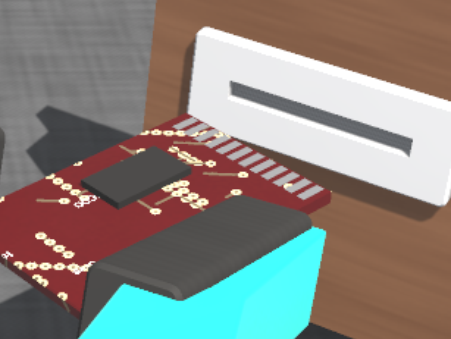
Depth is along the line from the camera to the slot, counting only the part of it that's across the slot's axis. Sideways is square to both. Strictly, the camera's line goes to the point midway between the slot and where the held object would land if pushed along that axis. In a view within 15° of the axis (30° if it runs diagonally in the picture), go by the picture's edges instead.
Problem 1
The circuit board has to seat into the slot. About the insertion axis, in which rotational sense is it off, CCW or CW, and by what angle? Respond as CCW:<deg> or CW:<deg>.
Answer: CCW:4
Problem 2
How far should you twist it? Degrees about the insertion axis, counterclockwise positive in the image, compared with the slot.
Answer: -4
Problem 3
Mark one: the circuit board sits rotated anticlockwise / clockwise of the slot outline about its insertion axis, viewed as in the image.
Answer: anticlockwise
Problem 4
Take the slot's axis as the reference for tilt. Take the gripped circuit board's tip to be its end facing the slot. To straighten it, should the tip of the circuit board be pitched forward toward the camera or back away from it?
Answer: The tip should be pitched back away from the camera.
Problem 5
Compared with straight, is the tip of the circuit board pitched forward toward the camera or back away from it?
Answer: The tip is pitched forward toward the camera.
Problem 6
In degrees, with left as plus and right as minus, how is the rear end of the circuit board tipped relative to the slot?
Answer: +16°
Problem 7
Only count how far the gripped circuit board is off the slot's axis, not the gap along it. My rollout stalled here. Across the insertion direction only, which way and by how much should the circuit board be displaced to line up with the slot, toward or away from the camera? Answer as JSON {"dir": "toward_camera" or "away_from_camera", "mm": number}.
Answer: {"dir": "away_from_camera", "mm": 3.4}
